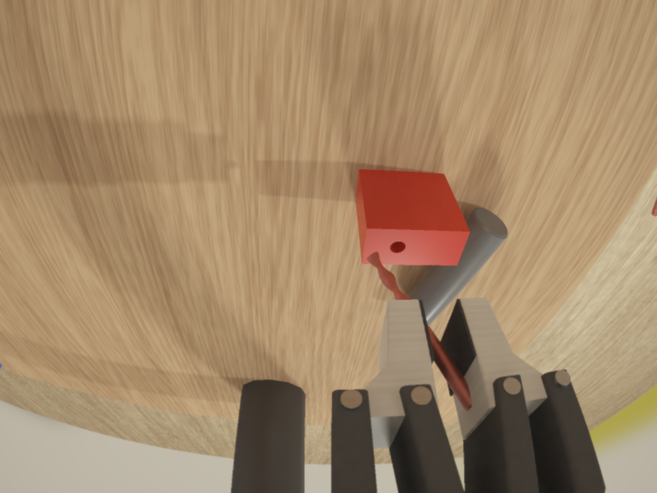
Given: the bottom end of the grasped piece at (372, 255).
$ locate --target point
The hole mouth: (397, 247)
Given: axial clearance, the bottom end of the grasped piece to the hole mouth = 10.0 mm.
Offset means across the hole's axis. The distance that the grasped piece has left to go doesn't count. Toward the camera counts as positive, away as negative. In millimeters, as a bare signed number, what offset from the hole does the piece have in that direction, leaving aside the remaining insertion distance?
8.1
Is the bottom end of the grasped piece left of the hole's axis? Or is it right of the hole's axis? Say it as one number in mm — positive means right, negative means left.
-9.6
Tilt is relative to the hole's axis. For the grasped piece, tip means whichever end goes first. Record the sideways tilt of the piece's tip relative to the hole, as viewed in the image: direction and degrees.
Left, 21.1°
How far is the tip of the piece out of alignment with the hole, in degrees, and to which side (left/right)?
21.1 degrees, left
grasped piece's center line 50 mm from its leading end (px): (452, 374)
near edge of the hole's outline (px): (397, 241)
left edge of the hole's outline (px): (389, 248)
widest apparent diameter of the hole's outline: 16 px
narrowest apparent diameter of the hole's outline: 11 px
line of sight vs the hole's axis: 45.1 degrees
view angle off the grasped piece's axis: 52.4 degrees
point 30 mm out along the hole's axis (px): (410, 311)
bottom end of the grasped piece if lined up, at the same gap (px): (401, 266)
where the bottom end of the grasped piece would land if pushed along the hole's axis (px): (369, 236)
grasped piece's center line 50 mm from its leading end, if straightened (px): (387, 391)
